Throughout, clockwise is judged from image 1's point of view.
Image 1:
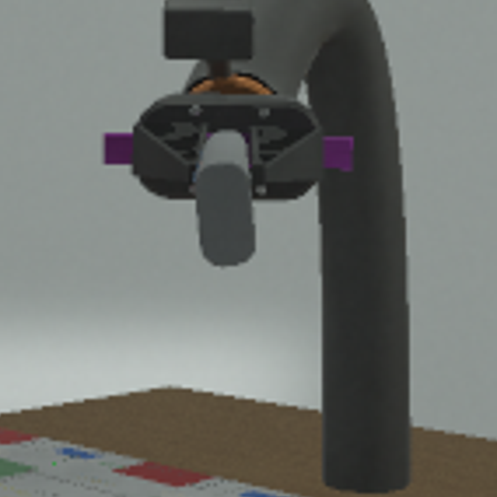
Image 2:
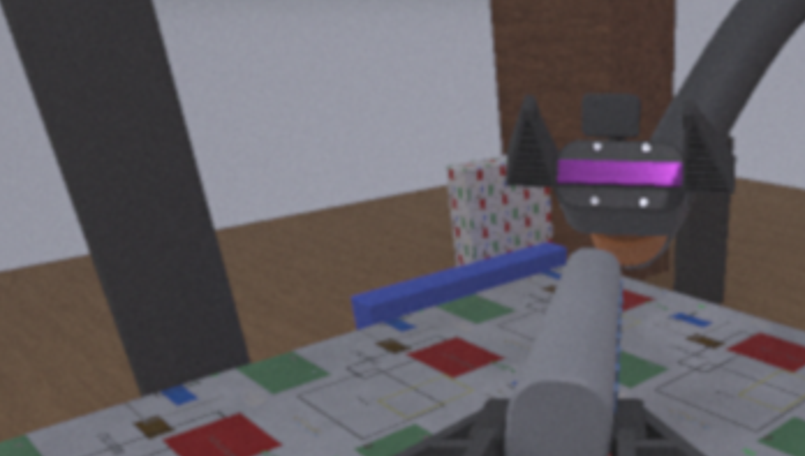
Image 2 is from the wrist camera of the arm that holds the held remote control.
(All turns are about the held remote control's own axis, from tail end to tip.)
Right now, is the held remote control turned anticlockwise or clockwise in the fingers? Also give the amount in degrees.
7° anticlockwise
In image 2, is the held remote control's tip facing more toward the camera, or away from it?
away
